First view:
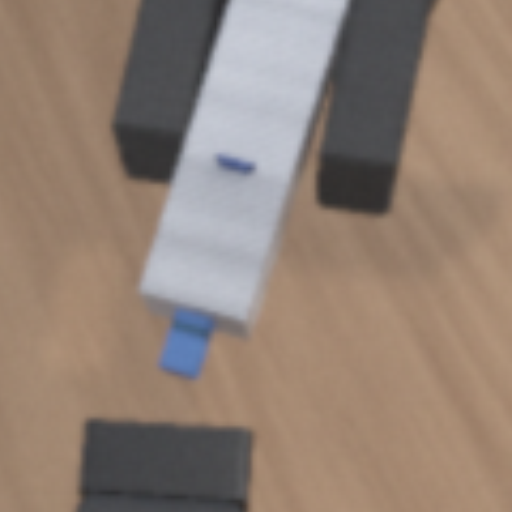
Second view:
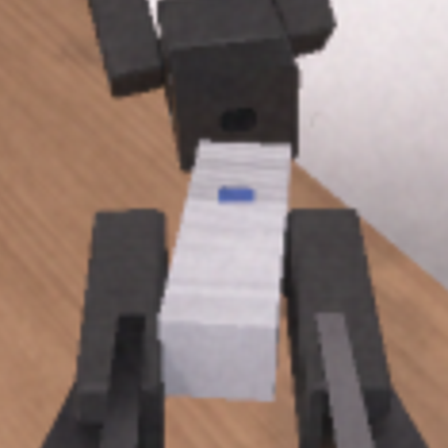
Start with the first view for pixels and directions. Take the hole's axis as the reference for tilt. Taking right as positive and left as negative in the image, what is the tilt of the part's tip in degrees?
-13°
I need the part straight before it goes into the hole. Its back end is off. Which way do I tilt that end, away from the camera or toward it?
Away from the camera.
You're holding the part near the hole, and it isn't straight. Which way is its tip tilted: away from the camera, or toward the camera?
away
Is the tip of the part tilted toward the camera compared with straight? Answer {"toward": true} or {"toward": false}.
{"toward": false}
